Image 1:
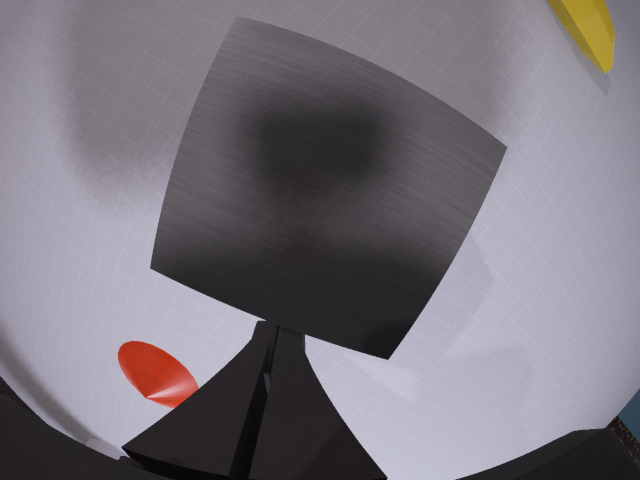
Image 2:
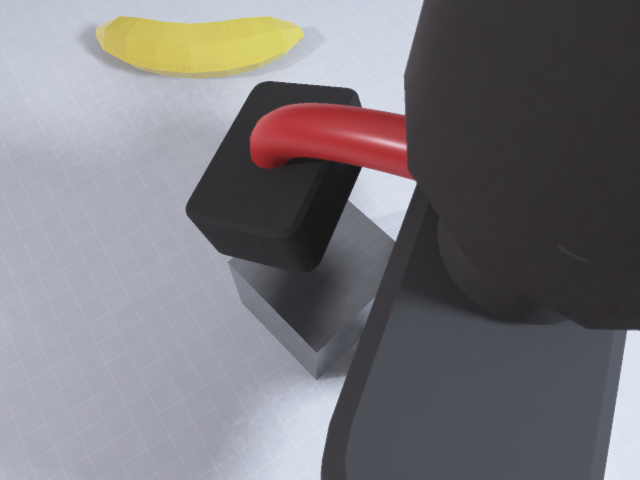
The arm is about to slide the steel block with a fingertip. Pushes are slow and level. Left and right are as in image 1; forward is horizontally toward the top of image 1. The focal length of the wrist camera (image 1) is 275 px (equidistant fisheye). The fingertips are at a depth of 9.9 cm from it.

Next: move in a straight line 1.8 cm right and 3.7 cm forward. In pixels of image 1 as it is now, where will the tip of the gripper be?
[330, 243]

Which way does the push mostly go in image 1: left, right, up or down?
up

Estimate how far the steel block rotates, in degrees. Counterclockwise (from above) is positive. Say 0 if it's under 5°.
25

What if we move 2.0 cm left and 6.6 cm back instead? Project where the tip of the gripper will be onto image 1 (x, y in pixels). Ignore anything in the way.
[254, 428]

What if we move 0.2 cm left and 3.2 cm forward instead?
[268, 257]
